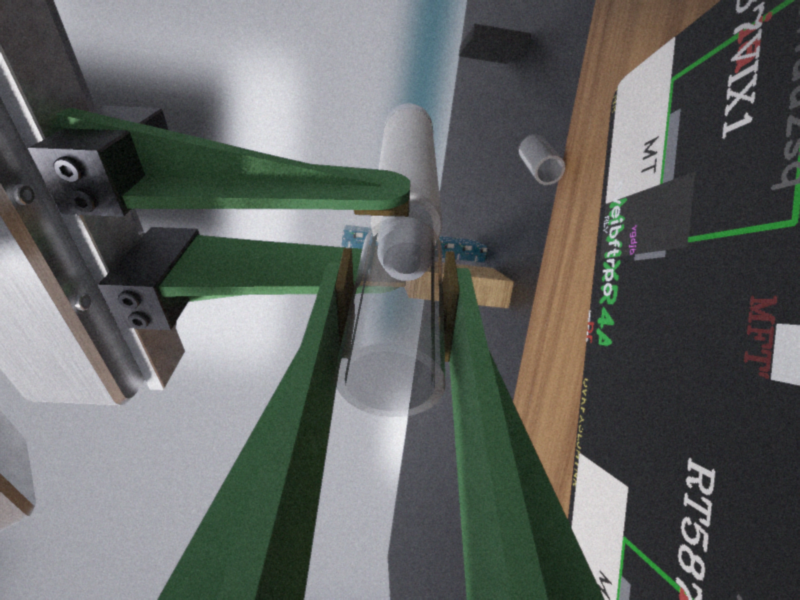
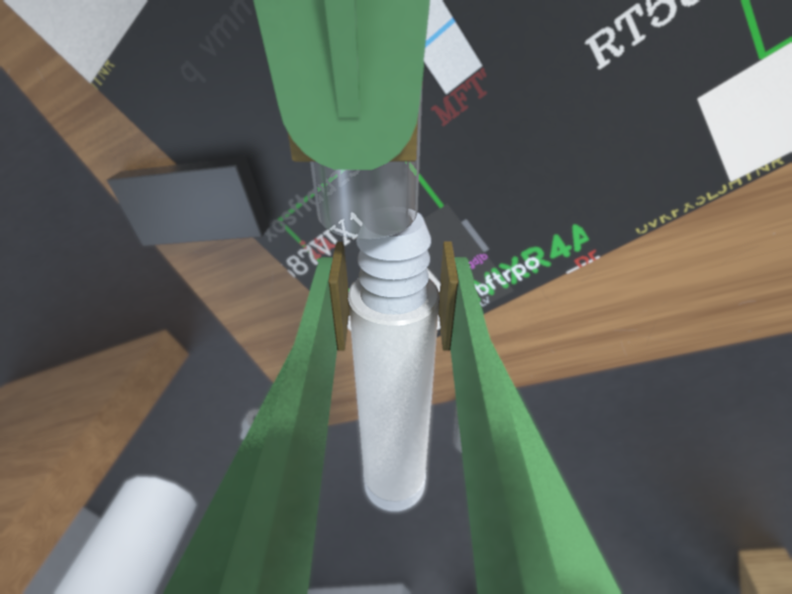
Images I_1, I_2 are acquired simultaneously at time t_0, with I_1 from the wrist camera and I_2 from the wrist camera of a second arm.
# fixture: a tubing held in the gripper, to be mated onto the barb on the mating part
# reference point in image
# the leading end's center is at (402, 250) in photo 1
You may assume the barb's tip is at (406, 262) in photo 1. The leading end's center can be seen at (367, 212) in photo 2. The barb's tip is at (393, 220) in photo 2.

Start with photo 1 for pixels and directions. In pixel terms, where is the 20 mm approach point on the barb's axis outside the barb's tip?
(405, 310)

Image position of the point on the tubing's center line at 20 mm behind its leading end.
(397, 299)

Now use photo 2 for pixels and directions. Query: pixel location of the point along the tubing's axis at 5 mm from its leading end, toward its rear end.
(366, 189)

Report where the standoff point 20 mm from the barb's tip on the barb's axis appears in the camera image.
(393, 123)

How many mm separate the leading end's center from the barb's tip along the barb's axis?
3 mm

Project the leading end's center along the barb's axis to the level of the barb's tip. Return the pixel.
(368, 223)

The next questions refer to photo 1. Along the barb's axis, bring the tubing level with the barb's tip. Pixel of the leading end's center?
(402, 245)

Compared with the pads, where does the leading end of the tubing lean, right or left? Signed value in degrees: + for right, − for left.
2

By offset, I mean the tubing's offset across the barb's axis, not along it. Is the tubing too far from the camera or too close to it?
Too close to the camera, by 5 mm.

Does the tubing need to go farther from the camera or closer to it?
Farther from the camera, by 5 mm.

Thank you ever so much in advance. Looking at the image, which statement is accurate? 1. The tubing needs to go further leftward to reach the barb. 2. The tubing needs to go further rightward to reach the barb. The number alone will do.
2

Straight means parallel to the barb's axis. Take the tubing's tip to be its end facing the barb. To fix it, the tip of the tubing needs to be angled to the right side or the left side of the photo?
It needs to be angled to the left side.

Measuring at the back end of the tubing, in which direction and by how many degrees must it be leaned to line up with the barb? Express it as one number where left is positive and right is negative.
-2°

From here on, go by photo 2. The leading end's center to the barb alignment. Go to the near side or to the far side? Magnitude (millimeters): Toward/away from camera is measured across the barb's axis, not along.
far side, 1 mm

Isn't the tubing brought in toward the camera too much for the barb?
Yes
